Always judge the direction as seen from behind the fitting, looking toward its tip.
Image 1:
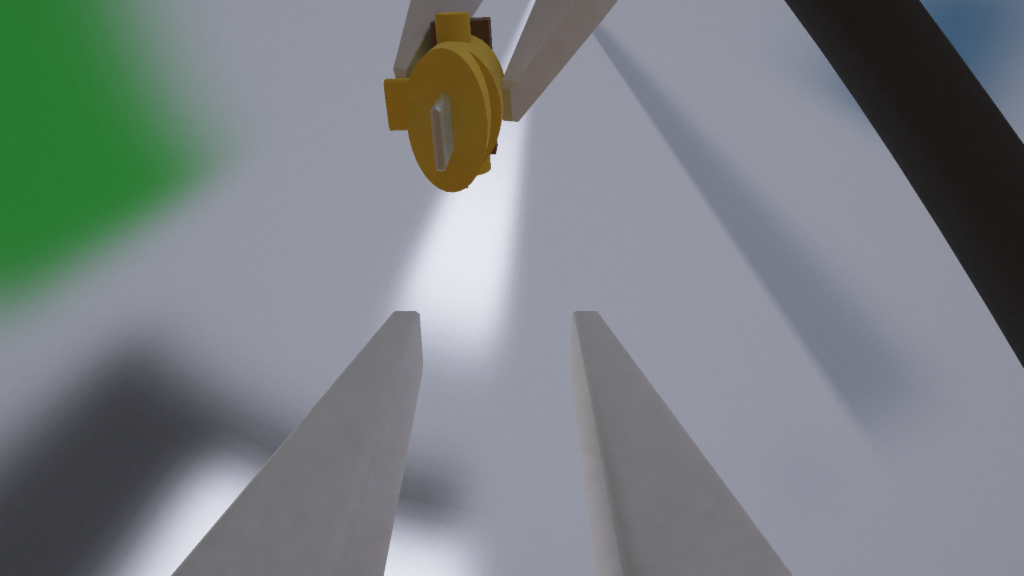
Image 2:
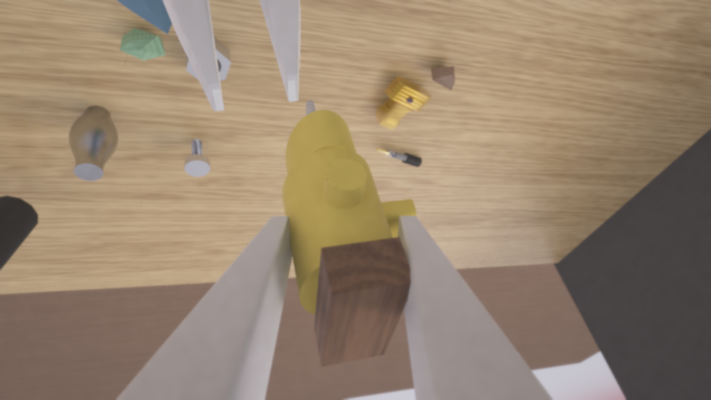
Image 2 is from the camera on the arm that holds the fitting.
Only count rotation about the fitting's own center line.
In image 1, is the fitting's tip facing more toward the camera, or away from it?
Toward

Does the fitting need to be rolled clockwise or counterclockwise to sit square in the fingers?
Counterclockwise

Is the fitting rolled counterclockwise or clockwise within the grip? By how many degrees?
6° clockwise
